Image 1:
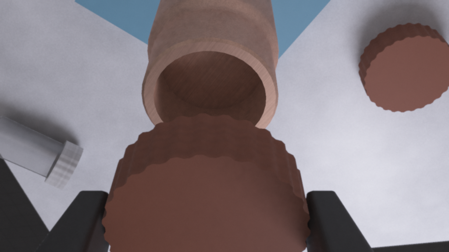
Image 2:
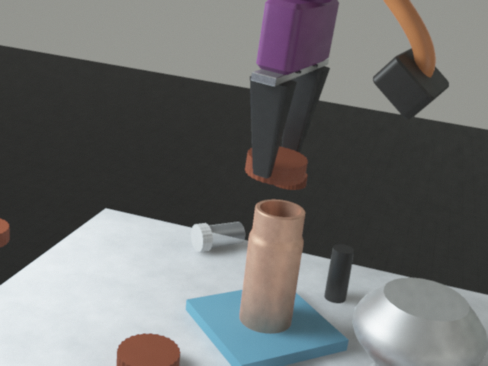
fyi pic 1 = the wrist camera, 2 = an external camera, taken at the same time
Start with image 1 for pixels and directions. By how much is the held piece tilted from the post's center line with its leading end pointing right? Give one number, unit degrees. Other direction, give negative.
-1
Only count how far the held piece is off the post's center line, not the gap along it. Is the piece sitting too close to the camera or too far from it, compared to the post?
Too far
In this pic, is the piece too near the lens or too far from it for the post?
Too far
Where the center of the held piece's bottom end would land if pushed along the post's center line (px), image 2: (270, 206)
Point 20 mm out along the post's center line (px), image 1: (206, 144)
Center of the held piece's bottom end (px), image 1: (208, 190)
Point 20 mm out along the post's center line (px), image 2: (283, 185)
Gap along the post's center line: 28 mm
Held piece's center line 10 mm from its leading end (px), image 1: (207, 219)
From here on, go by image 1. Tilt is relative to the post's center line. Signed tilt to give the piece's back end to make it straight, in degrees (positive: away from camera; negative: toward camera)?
+3°
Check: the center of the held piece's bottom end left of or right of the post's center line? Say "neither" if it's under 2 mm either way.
neither
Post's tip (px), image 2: (280, 208)
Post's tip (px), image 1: (209, 100)
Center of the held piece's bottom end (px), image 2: (274, 173)
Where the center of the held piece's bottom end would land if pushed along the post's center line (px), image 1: (212, 123)
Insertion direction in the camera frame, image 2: [-0.11, 0.93, 0.35]
